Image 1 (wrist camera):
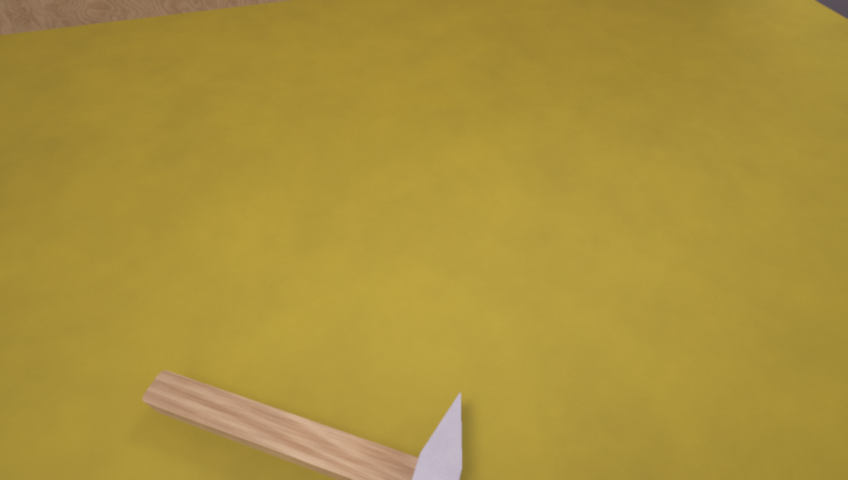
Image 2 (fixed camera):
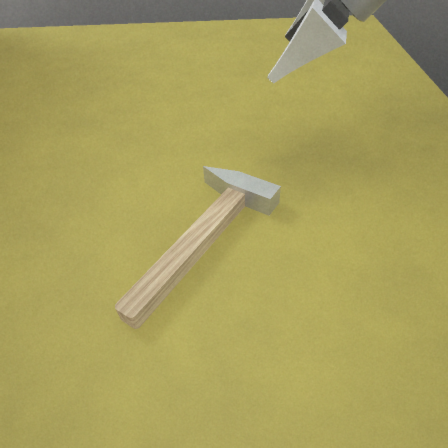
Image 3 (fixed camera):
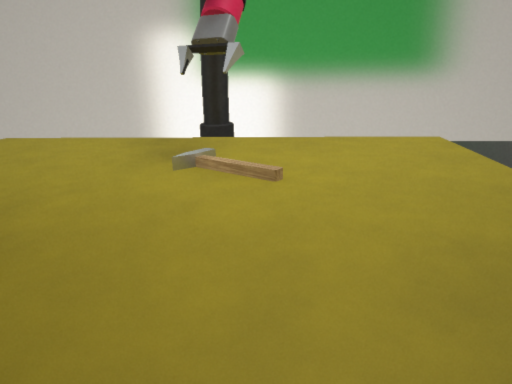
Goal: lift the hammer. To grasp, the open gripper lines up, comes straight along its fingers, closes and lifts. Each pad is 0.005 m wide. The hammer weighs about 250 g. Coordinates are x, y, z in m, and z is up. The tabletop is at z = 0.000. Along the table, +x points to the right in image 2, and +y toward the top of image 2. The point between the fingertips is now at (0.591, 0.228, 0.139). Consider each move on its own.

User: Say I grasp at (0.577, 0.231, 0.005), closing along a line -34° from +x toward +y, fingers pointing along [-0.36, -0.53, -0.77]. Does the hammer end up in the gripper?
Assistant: No.

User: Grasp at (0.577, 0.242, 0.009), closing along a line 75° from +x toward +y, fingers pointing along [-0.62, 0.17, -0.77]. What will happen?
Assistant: It's held firmly, and lifts cleanly.

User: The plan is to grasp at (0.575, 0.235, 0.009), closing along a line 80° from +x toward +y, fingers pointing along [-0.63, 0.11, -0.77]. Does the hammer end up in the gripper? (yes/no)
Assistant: yes

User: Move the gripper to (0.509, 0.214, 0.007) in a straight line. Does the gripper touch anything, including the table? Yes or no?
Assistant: Yes

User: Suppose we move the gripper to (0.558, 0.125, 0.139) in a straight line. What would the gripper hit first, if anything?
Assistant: Nothing

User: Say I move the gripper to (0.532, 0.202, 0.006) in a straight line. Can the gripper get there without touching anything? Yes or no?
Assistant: No

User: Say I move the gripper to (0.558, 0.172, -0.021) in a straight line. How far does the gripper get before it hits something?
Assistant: About 0.127 m
